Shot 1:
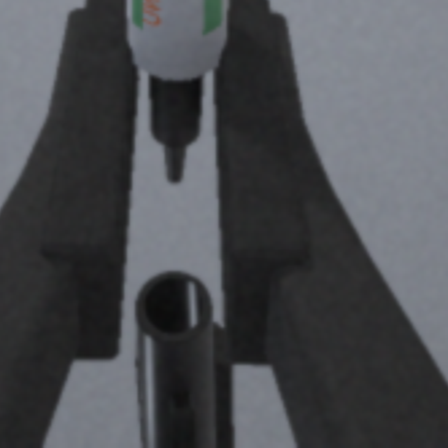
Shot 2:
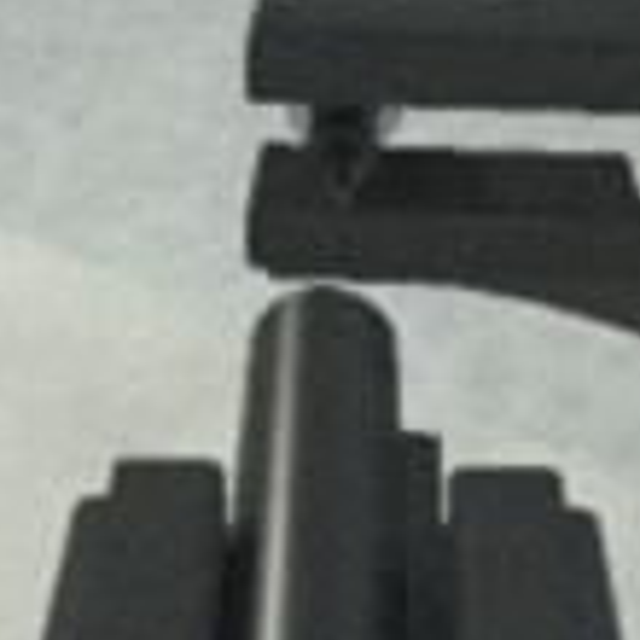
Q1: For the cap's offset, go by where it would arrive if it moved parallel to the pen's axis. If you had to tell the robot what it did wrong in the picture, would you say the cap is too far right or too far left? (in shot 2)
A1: I'd say it's too far left.
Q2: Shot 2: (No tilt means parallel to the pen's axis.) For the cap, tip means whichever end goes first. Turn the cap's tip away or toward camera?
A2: away
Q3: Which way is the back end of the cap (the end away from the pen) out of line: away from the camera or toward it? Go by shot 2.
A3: Away from the camera
